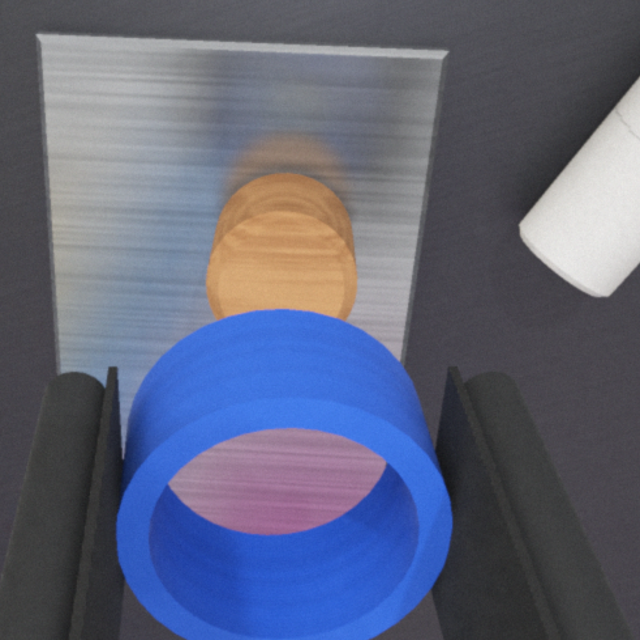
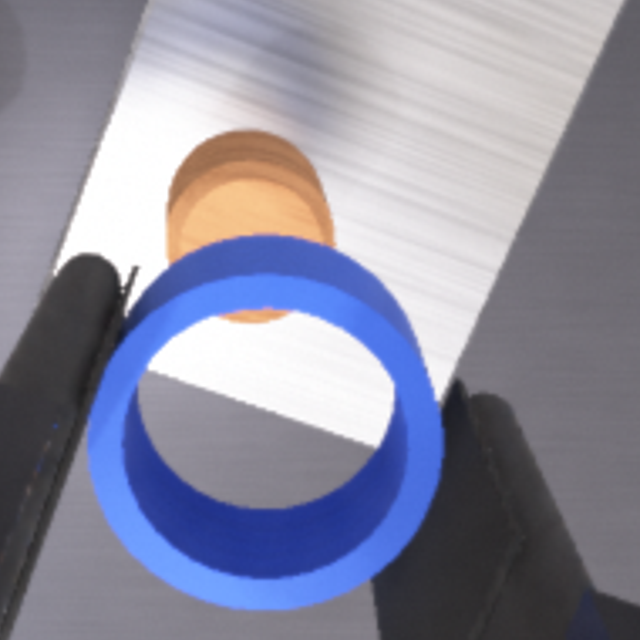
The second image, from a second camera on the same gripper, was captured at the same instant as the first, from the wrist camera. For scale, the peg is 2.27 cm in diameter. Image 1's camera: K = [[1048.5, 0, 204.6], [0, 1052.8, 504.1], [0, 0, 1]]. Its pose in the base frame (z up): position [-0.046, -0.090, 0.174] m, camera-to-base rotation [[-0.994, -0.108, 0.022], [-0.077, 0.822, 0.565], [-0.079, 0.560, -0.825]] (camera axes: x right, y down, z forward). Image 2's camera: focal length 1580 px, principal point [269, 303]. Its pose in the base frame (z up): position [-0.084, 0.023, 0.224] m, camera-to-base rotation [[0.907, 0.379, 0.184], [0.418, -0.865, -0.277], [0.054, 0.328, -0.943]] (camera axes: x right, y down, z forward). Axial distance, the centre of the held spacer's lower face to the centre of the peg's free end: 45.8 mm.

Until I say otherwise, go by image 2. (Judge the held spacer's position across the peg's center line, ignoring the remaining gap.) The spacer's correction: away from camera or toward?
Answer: Toward the camera.
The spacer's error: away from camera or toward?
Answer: Away from the camera.
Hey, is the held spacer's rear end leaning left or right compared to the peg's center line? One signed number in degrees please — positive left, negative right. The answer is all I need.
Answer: 2.6
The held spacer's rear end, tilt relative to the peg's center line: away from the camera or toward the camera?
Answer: Toward
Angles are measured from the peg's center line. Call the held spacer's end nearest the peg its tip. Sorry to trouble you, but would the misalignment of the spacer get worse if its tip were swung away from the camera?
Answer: Yes
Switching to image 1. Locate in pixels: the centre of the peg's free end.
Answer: [281, 291]
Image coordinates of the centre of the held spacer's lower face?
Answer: [274, 442]
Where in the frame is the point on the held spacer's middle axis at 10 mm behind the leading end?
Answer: [279, 495]
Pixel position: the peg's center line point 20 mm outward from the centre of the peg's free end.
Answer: [278, 350]
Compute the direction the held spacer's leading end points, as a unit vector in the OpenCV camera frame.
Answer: [0.00, -0.61, 0.80]
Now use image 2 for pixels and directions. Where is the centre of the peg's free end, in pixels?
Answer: [251, 248]
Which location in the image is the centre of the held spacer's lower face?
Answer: [265, 389]
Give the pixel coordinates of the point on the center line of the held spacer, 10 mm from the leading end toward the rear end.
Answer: [265, 420]
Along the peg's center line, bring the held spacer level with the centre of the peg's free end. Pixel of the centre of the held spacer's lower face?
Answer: [247, 256]
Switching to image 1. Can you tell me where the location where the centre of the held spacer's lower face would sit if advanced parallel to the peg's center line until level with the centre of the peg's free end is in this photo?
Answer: [281, 283]
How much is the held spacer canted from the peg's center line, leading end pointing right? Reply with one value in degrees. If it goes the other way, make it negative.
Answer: -4.6
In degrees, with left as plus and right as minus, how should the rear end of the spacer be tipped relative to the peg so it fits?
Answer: +4.6°
